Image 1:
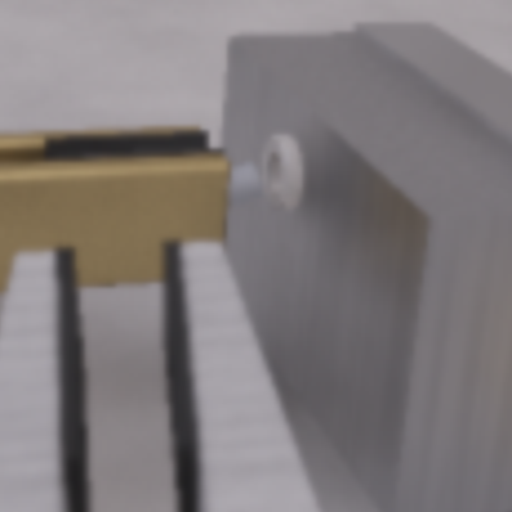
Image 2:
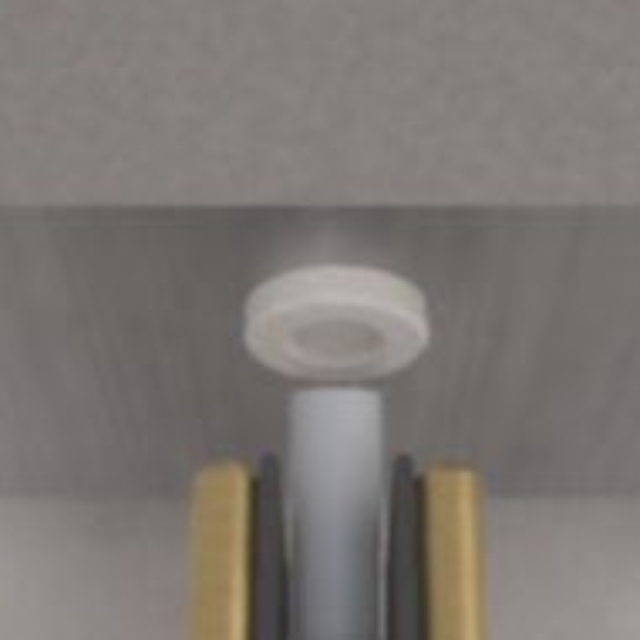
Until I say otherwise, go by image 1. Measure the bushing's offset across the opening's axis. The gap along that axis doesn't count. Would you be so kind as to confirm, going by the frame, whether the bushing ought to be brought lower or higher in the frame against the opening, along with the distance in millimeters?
Higher, 1.1 mm

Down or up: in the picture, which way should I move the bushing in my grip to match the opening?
up

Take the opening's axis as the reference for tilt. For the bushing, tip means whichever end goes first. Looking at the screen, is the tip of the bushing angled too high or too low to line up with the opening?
Too high

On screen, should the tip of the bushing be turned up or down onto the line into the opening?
down

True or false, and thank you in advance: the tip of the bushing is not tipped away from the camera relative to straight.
True

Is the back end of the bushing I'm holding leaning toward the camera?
No.
